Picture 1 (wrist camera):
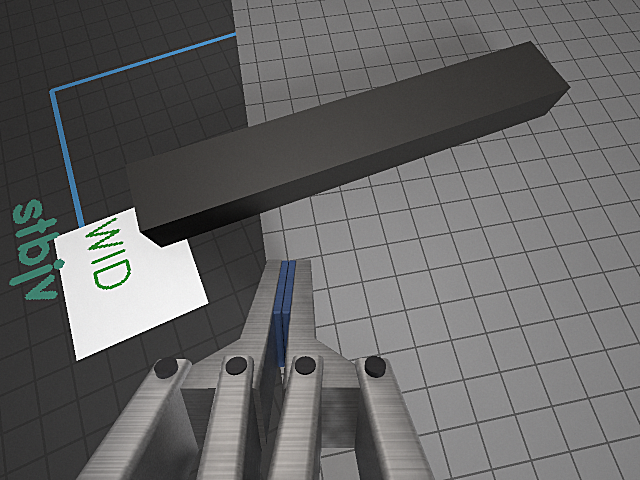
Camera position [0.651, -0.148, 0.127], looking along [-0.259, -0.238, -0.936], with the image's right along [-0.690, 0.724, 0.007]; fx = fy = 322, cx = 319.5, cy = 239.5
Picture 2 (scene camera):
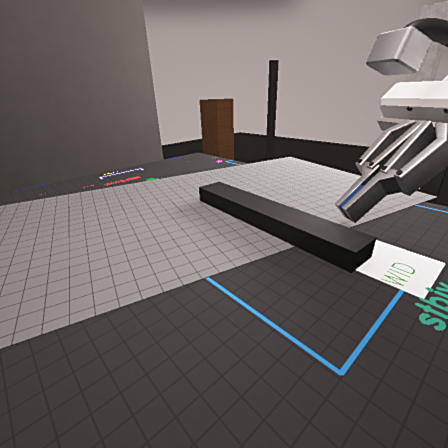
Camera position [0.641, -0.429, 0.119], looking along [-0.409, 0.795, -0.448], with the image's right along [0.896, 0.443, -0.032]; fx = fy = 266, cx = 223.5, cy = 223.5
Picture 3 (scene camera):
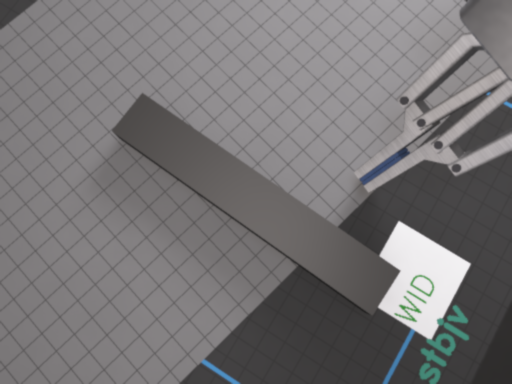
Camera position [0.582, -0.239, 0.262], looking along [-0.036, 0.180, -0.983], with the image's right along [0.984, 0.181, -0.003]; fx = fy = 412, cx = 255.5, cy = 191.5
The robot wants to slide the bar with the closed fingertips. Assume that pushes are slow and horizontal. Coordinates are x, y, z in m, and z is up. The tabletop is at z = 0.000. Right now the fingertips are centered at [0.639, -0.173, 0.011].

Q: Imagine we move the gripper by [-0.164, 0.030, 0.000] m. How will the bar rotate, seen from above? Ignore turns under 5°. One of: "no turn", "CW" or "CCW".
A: no turn

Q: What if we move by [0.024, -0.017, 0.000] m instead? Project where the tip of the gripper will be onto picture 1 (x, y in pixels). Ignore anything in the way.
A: [208, 300]

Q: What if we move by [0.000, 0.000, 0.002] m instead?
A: [289, 284]

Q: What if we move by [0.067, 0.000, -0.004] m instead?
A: [144, 434]
